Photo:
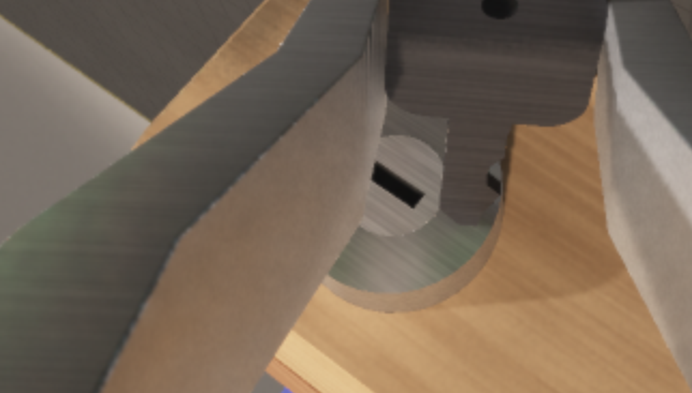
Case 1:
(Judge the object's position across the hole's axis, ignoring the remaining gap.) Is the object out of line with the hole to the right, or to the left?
right
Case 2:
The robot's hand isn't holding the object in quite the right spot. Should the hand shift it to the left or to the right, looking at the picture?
It should shift it to the left.
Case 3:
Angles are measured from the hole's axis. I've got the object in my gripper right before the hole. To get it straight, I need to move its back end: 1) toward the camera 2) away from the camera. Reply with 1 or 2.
1
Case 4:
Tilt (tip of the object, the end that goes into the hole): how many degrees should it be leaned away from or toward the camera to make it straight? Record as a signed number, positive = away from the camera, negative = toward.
14°
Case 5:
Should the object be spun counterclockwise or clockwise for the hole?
Clockwise
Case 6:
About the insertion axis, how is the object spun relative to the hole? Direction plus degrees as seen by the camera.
CCW 33°
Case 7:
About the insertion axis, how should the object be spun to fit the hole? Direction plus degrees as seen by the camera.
CW 33°
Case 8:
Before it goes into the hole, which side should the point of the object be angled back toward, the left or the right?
It should be angled back toward the right.
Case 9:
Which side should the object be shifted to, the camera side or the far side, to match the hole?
The far side, 6.9 mm.
